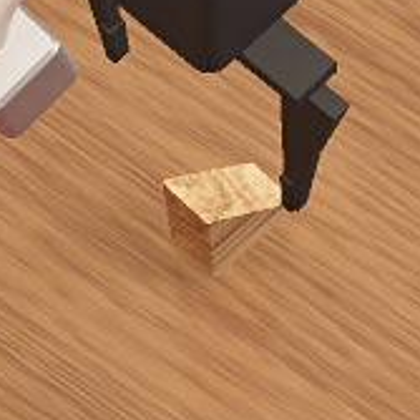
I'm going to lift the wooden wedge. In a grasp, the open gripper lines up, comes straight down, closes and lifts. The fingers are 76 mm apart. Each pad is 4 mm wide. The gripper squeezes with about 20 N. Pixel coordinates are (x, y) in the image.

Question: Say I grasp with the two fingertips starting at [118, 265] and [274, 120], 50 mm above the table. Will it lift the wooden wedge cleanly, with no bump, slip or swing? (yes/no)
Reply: no
